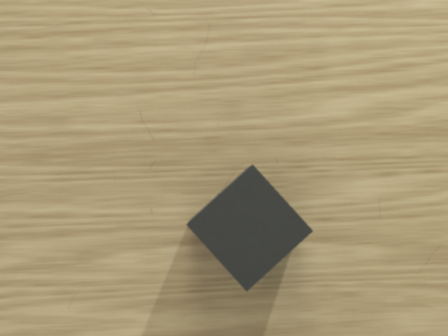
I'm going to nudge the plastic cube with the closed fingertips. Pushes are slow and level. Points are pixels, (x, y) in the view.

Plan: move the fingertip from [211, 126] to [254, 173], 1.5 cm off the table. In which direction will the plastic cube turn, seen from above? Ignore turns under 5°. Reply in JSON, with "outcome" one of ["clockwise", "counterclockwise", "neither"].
{"outcome": "clockwise"}
